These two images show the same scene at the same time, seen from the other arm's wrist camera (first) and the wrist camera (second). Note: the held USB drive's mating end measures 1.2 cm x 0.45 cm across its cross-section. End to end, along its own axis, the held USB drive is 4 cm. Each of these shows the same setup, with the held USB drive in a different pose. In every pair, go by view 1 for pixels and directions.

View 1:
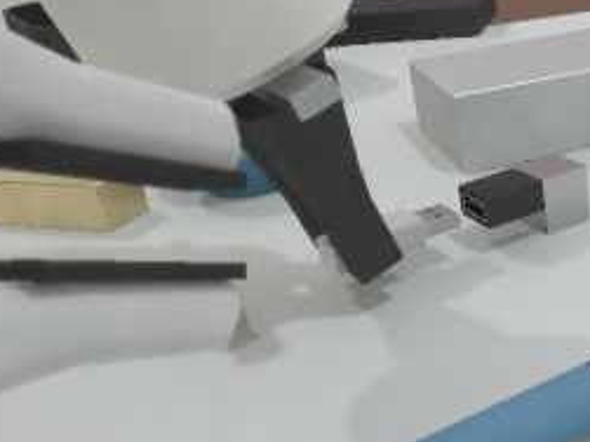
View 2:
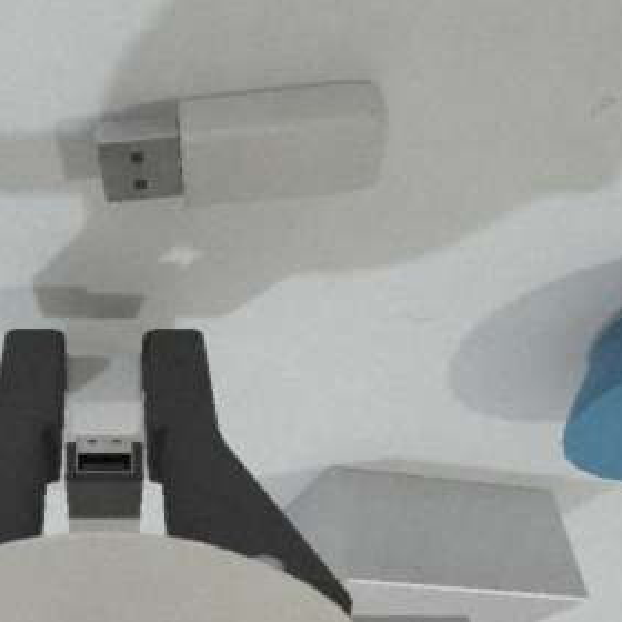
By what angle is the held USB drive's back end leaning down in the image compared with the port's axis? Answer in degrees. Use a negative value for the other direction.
0
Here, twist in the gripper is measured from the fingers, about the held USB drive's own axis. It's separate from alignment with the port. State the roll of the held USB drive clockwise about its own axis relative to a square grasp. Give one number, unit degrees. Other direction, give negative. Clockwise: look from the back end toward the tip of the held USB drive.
0
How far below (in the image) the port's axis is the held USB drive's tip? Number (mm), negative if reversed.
0.0
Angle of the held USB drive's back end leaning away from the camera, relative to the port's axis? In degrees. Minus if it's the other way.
0
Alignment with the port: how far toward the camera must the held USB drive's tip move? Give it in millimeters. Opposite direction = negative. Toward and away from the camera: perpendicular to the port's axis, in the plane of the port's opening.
0.0
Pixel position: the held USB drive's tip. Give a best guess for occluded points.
(450, 214)

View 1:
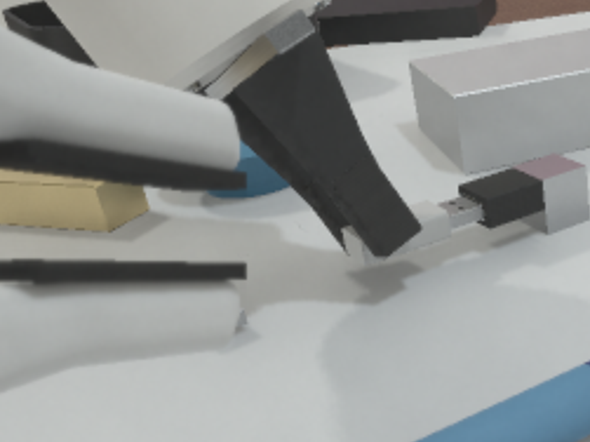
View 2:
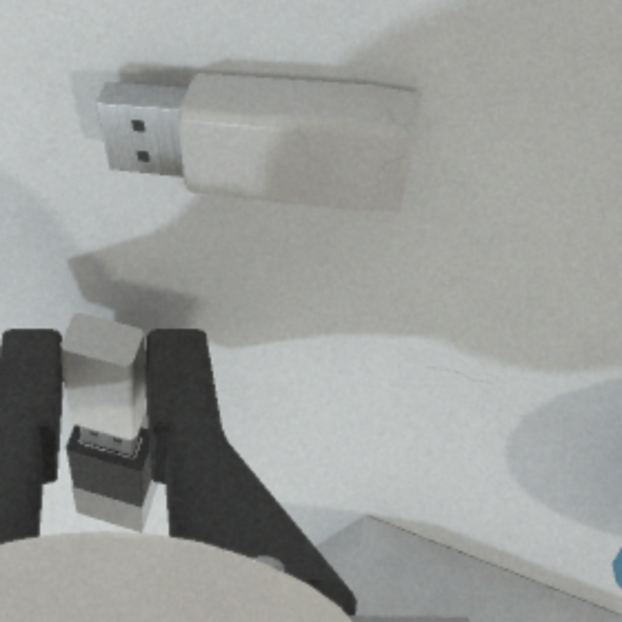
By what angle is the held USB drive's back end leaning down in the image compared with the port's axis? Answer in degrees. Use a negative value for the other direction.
0
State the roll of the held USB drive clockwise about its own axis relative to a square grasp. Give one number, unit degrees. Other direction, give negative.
19
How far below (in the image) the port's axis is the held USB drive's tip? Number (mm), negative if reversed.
0.0
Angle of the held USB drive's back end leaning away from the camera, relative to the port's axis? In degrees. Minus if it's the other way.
0
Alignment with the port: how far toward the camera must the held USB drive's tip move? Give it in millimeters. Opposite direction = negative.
0.0
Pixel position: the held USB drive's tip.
(473, 207)
